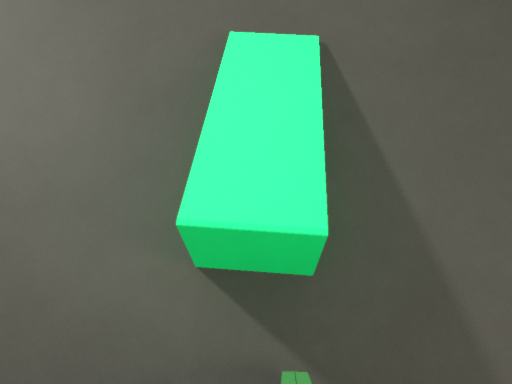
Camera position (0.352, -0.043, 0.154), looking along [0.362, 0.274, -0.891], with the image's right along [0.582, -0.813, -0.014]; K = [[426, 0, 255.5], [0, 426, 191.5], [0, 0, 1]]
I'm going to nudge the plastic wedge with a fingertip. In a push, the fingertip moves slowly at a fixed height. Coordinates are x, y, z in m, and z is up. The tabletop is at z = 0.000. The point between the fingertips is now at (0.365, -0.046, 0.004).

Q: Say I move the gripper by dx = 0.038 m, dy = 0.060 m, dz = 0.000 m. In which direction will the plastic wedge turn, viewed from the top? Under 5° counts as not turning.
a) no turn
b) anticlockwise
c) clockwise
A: c

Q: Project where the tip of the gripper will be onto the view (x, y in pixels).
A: (219, 198)

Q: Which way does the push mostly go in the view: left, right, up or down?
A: up

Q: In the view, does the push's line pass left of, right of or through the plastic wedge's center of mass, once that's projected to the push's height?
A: Left of it
